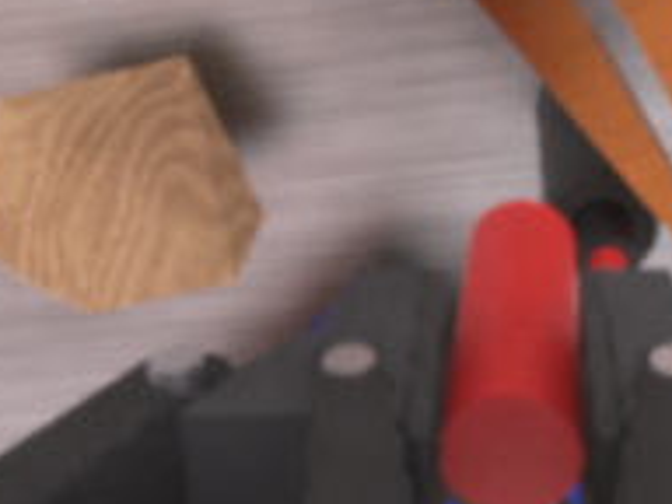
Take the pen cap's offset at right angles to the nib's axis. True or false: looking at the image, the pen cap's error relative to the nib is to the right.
False
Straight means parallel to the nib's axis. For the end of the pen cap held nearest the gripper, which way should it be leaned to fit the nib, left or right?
right
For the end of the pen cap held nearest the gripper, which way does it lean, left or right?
left
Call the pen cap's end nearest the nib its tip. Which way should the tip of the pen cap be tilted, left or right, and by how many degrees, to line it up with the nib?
Left, 2 degrees
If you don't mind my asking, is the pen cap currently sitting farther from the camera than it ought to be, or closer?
closer
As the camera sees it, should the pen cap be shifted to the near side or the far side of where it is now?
the far side
